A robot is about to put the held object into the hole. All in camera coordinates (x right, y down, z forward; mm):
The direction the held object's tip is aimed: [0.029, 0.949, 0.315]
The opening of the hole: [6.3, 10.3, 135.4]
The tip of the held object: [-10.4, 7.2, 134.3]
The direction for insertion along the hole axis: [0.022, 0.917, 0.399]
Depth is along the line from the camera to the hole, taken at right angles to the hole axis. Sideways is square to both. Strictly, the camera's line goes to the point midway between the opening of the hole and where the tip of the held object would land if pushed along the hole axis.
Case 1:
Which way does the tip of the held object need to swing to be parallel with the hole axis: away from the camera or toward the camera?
away
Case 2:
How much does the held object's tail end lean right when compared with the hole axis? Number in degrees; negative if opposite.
-0.2
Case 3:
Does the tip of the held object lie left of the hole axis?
yes
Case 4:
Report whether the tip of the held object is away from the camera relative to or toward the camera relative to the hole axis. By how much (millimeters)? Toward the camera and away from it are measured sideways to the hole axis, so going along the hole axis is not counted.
0.7 mm away
